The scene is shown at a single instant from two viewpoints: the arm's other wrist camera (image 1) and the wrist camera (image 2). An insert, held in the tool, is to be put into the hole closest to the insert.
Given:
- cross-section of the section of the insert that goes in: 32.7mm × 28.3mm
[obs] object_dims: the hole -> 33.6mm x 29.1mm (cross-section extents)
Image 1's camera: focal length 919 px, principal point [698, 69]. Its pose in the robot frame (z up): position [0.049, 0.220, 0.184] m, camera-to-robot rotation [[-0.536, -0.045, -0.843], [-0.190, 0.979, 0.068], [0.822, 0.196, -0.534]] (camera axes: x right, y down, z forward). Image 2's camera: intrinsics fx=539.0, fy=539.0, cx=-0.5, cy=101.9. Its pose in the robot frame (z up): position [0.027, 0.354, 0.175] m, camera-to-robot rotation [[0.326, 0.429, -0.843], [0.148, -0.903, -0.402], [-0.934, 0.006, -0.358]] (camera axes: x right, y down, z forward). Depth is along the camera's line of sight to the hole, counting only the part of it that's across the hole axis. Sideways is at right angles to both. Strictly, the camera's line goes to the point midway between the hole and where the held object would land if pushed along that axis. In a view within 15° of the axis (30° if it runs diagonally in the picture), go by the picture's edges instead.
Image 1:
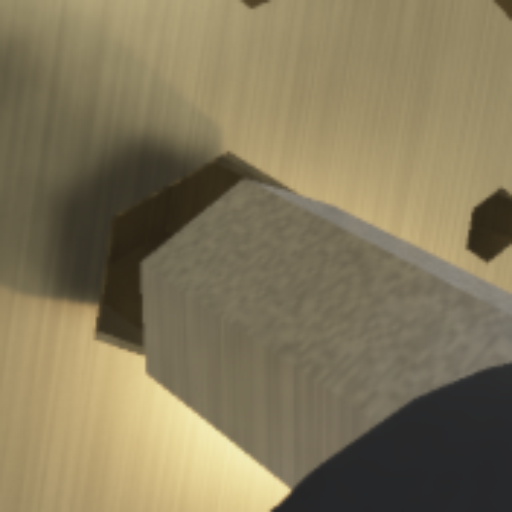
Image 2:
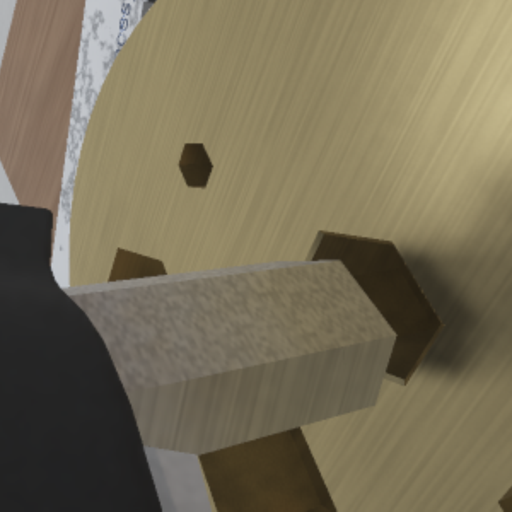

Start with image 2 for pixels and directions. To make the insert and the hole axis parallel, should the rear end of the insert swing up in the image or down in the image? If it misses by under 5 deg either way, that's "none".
none
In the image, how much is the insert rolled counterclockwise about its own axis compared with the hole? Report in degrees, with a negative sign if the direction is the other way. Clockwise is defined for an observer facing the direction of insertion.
11
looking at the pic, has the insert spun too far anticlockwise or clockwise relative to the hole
anticlockwise
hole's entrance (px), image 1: [210, 263]
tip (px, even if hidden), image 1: [243, 281]
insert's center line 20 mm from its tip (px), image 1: [326, 333]
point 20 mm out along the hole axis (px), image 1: [285, 306]
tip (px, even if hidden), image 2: [324, 326]
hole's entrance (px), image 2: [358, 302]
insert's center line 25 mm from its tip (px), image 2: [239, 342]
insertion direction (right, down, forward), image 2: [0.93, -0.01, 0.36]
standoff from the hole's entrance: 13 mm
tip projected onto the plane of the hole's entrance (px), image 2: [365, 317]
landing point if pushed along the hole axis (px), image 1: [195, 254]
